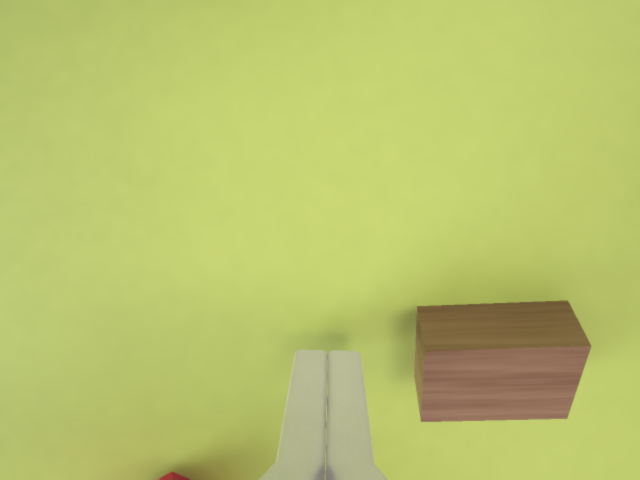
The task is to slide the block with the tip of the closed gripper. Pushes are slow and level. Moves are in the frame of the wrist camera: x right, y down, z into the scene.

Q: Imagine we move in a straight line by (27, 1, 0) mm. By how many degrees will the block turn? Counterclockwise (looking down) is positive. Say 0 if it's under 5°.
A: 0
